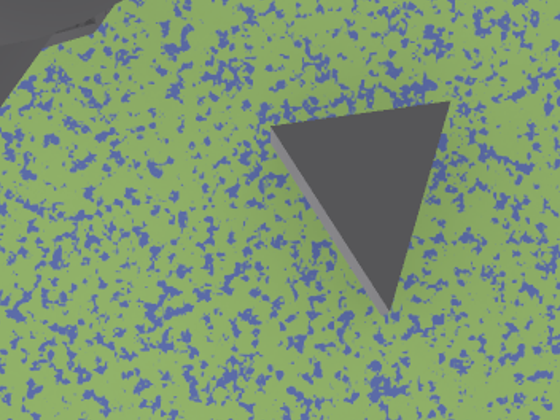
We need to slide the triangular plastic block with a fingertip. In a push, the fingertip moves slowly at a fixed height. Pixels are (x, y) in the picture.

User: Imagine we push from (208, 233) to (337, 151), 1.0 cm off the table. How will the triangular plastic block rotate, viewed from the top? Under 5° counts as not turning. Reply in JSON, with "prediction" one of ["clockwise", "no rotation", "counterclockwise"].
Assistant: {"prediction": "clockwise"}
